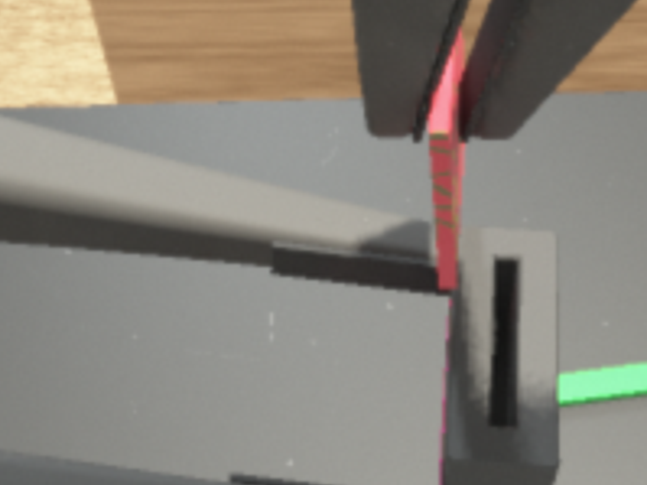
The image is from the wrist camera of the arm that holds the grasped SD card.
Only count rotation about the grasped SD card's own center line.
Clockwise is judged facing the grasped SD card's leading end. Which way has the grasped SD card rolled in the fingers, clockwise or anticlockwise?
Anticlockwise
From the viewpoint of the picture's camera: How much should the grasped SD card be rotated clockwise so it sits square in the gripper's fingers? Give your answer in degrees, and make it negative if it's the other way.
-7
